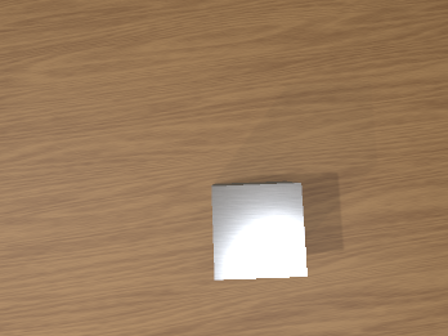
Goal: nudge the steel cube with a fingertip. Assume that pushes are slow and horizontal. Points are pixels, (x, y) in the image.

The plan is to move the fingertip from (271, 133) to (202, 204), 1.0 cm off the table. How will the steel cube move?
It slides, and turns counterclockwise by about 35° (seen from above).
